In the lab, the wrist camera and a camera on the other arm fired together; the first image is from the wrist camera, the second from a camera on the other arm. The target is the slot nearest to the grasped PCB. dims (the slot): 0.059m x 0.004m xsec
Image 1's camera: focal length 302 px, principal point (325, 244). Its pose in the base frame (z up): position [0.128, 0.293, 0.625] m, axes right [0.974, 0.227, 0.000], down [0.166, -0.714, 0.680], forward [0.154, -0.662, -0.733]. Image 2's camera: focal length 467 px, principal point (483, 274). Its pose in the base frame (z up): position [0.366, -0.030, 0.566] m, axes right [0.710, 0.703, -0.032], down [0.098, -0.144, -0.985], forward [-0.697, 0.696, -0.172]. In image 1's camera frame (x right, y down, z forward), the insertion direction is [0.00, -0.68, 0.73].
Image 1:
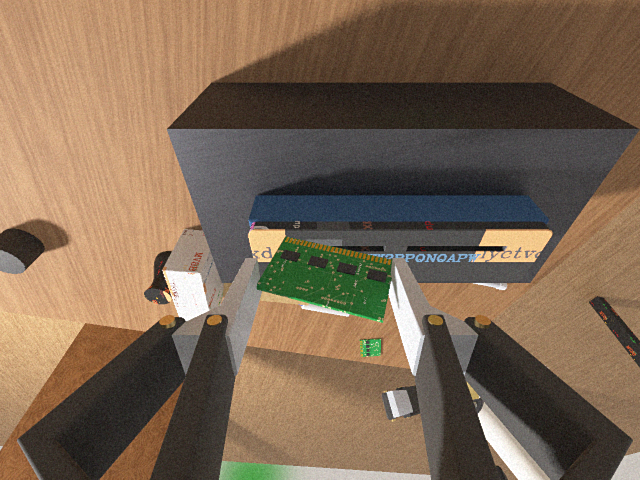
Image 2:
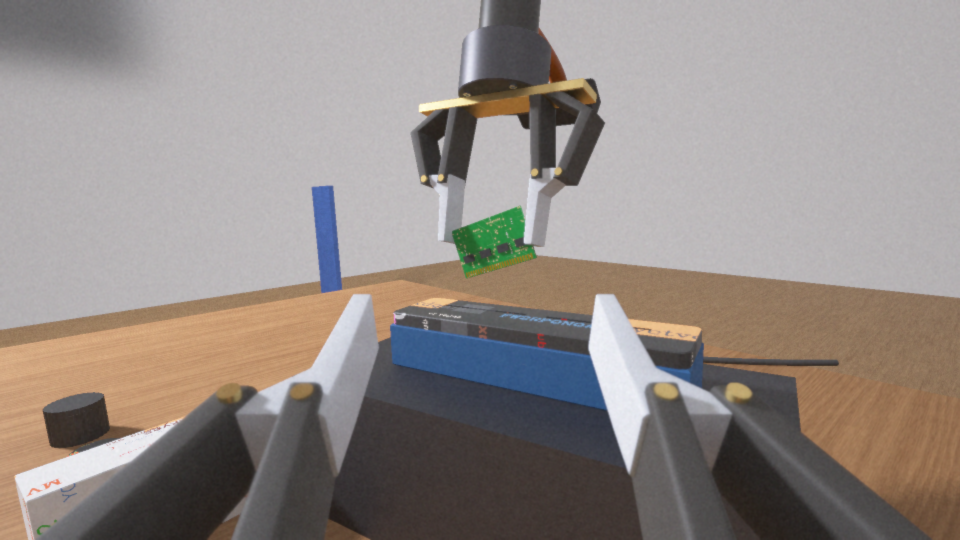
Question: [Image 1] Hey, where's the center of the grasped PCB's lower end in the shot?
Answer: (338, 248)
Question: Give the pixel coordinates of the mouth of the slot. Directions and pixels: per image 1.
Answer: (335, 249)
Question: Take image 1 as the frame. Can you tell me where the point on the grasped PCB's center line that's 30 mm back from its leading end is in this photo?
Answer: (319, 295)
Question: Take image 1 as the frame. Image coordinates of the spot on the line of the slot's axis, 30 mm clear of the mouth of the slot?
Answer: (337, 288)
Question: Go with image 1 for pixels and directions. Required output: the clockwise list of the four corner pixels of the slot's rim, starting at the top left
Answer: (286, 246), (385, 246), (384, 251), (286, 251)
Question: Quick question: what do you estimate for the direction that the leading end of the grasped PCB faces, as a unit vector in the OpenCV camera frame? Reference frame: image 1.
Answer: [0.30, -0.67, 0.68]
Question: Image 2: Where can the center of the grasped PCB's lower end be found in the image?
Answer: (499, 268)
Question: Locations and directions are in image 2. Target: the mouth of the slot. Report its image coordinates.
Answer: (483, 309)
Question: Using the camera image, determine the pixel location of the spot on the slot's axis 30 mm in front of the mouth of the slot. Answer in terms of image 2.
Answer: (482, 262)
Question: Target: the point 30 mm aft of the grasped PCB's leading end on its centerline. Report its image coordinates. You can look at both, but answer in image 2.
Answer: (486, 225)
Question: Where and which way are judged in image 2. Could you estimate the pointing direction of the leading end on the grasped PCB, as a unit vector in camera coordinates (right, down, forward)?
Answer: [0.30, 0.95, 0.03]
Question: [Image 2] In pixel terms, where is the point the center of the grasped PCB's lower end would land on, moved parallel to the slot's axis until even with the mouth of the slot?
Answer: (500, 301)
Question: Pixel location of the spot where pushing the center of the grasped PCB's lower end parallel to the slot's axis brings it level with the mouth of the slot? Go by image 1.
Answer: (336, 220)
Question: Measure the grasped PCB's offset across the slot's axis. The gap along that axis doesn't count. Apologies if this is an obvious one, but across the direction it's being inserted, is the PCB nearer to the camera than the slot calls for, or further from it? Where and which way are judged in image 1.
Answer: nearer
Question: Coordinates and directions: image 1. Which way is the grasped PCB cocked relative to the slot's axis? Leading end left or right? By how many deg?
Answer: right, 17°
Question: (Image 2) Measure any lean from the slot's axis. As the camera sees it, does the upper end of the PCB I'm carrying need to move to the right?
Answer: Yes
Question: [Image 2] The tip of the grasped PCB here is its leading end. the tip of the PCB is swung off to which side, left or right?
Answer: right
